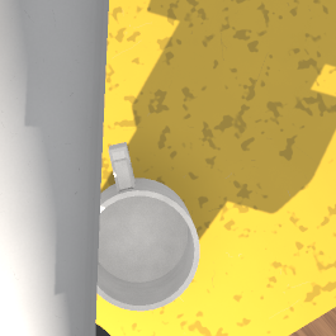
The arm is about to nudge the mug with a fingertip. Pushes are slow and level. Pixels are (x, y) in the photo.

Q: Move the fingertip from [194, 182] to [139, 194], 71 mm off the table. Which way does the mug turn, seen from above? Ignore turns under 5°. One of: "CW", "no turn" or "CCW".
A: CCW
